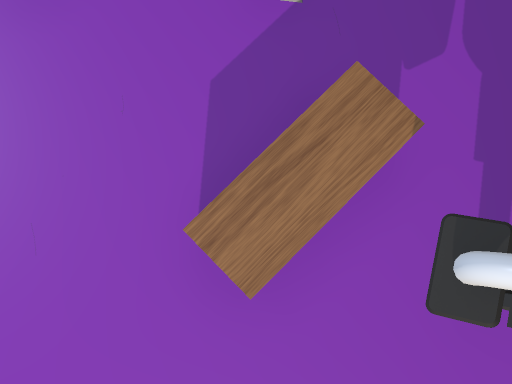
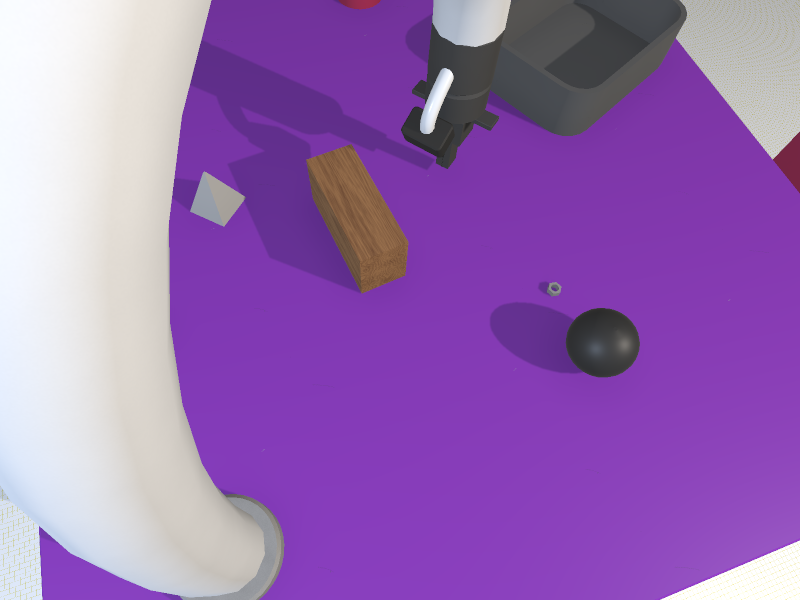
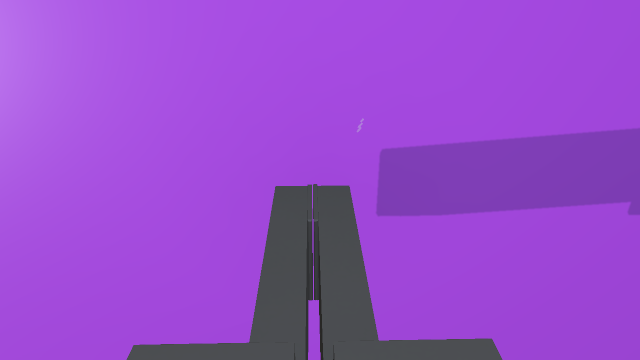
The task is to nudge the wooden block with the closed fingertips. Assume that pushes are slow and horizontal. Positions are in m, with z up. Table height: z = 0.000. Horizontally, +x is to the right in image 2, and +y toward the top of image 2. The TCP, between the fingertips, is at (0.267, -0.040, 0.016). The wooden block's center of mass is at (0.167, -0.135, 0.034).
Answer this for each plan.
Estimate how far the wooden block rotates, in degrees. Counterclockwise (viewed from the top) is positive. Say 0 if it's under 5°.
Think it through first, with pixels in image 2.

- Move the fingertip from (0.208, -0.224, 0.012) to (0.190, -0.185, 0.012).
Center of mass: (356, 218)
Path: (394, 303) to (376, 269)
Looking along the push, its line passes 0.001 m left of the center of mass.
That leaves almost no lever to turn it.
Answer: 0
